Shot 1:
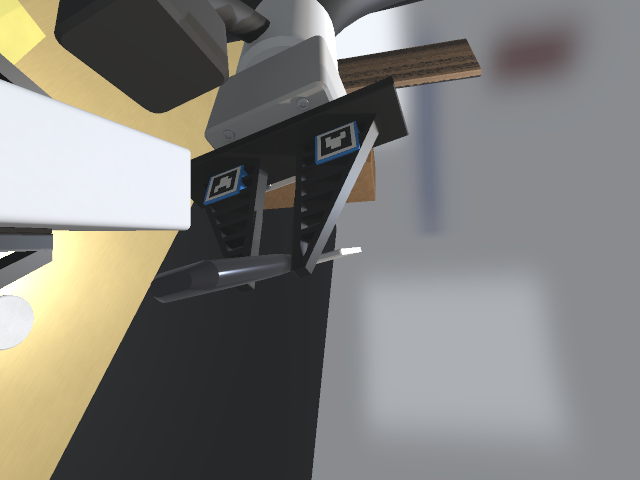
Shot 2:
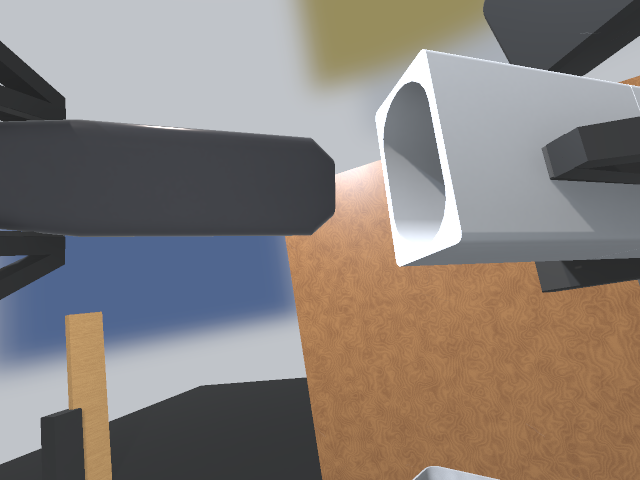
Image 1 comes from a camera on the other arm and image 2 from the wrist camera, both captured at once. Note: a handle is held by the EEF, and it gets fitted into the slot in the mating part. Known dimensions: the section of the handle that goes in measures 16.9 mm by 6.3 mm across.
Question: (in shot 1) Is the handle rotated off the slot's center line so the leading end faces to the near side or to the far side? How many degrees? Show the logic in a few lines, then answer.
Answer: Leading end at (170, 284)
50 mm back along its center line: (278, 266)
If it were straight, that would be at (278, 266)
The difference has a component of 0.0 px to the far side
At about 2.78 px/mm, that's 0.0 / 2.78 = 0.0 mm
Its tail end leans asin(0.0 / 50) = 0° that way
Answer: 0°
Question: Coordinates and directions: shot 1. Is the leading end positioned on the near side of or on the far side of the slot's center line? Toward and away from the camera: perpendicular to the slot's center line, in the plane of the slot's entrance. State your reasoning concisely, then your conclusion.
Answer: Shot 1: leading end at (170, 284), slot at (134, 192)
Shot 2: leading end at (331, 187), slot at (409, 164)
Let g be the gap along the axis, d the offset away from shot 1's camera, and s the offset downward in shot 1
s ≈ 17.5 mm
In shot 1 it looks 8.3 mm out along the axis: 0.72 g - 0.69 d + 0.11 s = 8.3
In shot 2 it looks 4.8 mm across the axis (down is positive): 0.87 d + 0.48 s = 4.8
Solving: g = 4.9 mm, d = -4.1 mm
Answer: Near side
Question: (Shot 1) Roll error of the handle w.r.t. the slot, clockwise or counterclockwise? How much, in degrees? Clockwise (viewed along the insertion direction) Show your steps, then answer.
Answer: Across its leading end, its midline runs from (168, 274) to (172, 293)
Matched to the slot, that would run from (170, 274) to (170, 294)
So it's rolled about 15° clockwise
Answer: 15° clockwise
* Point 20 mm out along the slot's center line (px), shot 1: (201, 202)
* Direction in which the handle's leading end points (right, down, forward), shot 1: [-0.31, 0.00, -0.95]
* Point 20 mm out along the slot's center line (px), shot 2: (257, 155)
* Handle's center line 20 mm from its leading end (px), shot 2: (213, 183)
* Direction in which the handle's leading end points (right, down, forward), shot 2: [0.96, -0.01, 0.30]
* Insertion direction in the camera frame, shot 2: [0.96, -0.01, 0.30]
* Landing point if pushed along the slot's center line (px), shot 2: (356, 188)
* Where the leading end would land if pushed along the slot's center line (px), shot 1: (152, 287)
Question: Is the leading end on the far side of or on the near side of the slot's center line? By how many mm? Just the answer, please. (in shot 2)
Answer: 17.6 mm to the far side
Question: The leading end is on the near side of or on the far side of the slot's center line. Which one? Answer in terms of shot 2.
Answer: Far side
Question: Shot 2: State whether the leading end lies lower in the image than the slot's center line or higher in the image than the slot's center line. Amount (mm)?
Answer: 4.0 mm lower
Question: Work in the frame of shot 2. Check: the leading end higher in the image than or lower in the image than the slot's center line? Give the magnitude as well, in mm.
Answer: 4.0 mm lower
